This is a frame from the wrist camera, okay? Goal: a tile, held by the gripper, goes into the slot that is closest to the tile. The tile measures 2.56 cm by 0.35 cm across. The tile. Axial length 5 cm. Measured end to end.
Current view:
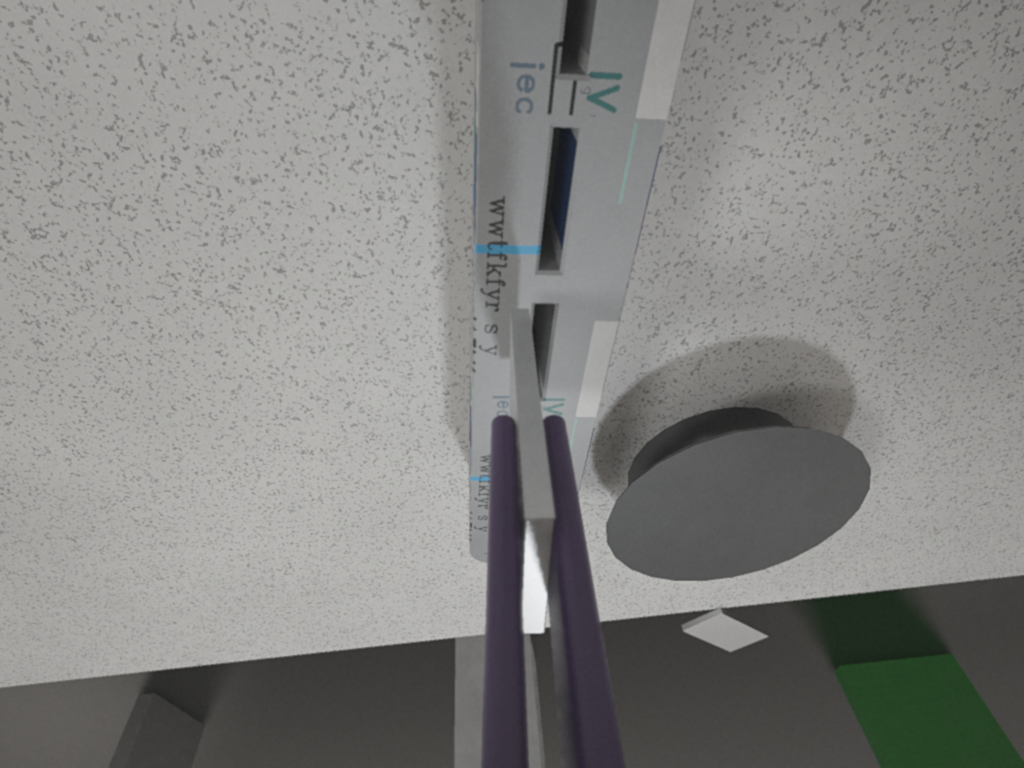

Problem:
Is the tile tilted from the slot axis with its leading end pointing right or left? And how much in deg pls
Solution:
right, 1°
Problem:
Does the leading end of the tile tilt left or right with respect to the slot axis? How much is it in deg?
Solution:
right, 1°
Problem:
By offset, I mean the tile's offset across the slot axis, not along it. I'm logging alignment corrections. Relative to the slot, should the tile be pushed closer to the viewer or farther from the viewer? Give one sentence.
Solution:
It should be pushed farther from the viewer.
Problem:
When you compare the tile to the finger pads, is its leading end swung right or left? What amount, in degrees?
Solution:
left, 1°
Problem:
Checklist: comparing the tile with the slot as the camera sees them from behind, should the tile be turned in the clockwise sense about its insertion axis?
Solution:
Yes
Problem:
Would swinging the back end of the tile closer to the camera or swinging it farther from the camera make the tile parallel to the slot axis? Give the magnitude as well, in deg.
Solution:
farther, 5°
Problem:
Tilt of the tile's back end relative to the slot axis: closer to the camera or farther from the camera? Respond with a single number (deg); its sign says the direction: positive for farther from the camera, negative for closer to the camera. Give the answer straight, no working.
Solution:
-5
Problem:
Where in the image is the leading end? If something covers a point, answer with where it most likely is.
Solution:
[518, 363]
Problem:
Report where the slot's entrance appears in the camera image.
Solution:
[539, 355]
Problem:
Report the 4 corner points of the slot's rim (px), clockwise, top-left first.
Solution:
[534, 305], [555, 305], [542, 399], [524, 399]
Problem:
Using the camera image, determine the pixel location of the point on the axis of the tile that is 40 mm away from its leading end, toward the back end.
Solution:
[531, 521]
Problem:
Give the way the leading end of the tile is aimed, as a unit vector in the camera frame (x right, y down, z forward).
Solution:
[-0.03, -0.60, 0.80]
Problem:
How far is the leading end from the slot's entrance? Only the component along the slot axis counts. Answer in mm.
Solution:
8.0 mm
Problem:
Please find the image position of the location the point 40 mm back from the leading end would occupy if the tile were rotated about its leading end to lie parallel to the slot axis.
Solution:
[539, 534]
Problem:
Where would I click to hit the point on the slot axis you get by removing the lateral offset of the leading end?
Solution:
[543, 379]
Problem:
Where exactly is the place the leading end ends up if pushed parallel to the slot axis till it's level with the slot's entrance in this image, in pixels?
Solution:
[515, 339]
